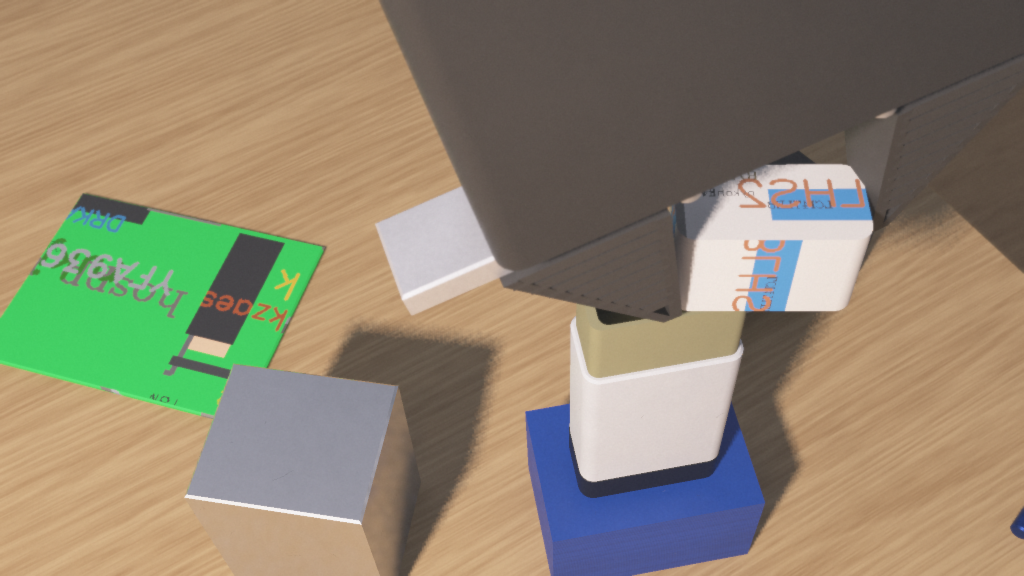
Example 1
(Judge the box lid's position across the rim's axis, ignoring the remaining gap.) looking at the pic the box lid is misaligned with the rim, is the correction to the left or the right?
to the left

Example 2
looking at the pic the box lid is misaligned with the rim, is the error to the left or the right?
to the right

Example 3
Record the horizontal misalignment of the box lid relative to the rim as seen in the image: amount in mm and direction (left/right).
18 mm right

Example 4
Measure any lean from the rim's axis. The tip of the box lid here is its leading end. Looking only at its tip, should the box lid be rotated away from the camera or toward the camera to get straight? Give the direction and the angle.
Away from the camera, 3°

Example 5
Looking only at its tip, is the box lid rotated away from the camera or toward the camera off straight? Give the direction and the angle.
Toward the camera, 3°

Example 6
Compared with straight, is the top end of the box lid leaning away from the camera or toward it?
Away

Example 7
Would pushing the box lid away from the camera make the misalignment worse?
Yes

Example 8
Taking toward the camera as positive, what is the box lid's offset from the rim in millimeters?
-5 mm

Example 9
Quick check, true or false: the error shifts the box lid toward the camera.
False

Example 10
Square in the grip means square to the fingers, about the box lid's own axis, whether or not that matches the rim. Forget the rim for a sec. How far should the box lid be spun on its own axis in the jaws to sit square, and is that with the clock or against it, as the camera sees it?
20 degrees against the clock

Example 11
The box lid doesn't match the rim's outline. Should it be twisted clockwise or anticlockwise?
anticlockwise

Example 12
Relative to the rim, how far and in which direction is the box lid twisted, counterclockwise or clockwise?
It's twisted 12° clockwise.
